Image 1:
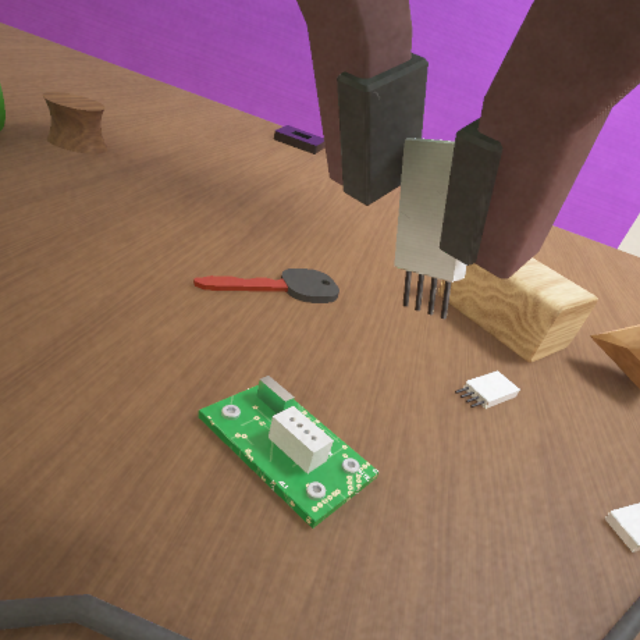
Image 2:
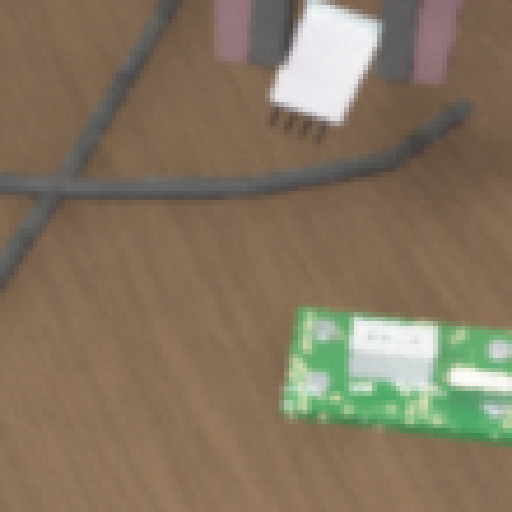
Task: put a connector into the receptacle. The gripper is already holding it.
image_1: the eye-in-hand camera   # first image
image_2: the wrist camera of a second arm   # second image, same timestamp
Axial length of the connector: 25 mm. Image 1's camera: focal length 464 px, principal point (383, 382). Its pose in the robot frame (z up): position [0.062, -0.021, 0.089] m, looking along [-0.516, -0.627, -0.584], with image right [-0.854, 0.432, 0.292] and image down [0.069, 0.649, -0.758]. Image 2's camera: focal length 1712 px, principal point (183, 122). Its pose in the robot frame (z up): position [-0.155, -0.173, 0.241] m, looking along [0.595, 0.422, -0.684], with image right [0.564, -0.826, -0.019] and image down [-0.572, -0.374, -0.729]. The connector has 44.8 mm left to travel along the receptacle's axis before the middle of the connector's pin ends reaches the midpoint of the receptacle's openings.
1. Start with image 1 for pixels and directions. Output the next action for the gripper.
Swing the connector's top 14° right and 8° toward the camera, pivoting on its tip. Shift the connector 15.3 mm left and 11.1 mm away from the camera. Then push it straight in.
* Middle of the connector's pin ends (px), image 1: (423, 311)
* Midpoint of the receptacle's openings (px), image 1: (303, 428)
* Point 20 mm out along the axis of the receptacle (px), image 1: (320, 363)
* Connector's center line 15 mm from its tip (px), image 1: (434, 217)
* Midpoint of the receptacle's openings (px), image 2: (393, 338)
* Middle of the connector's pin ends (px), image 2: (294, 133)
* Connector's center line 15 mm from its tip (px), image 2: (323, 67)
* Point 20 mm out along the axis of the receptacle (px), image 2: (401, 261)
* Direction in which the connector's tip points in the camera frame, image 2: [-0.25, 0.68, 0.69]
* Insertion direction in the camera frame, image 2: [0.02, 0.73, 0.68]
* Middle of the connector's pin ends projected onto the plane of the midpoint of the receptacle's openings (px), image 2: (287, 318)
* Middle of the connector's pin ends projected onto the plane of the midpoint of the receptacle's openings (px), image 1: (355, 481)
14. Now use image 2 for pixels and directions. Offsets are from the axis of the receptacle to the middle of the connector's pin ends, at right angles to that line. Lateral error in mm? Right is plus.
-18.7 mm
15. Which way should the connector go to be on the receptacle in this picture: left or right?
right
